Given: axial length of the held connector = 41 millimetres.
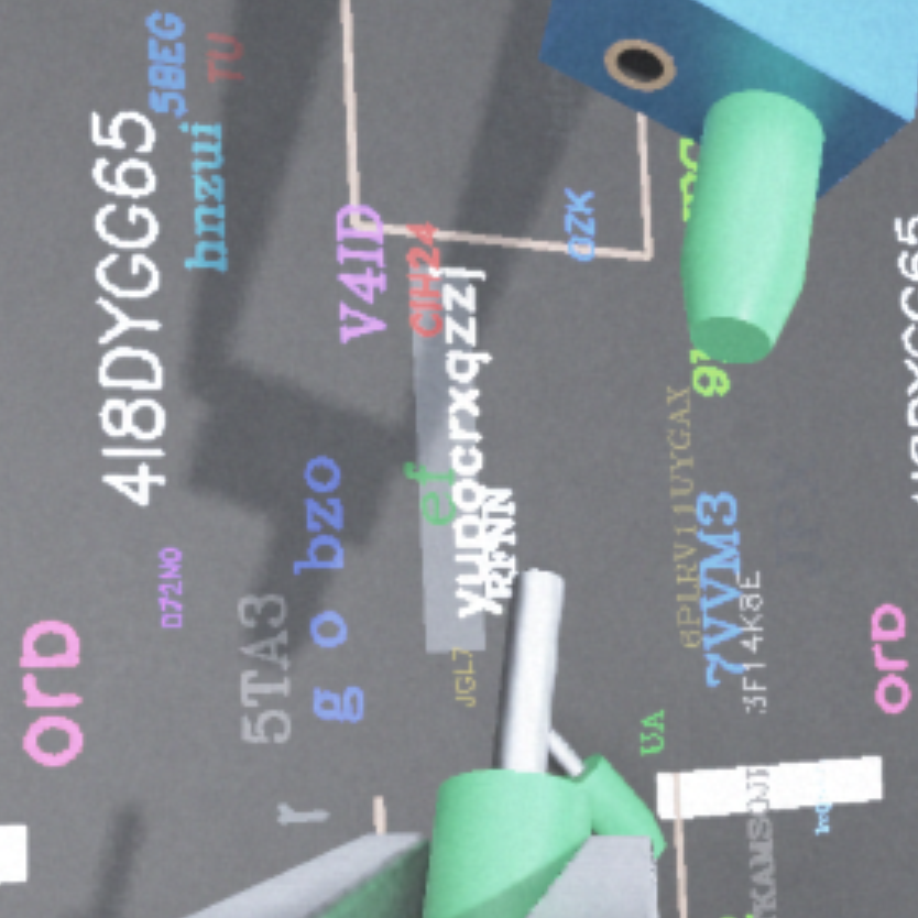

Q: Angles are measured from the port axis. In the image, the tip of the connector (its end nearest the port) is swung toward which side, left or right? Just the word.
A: left
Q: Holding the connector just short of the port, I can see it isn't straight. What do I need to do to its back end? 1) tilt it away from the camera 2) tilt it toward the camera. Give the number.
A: 1
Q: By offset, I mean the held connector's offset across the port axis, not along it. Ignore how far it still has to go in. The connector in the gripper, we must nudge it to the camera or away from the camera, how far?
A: To the camera, 1 mm.
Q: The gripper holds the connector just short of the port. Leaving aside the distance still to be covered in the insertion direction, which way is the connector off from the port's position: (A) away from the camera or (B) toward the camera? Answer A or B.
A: A
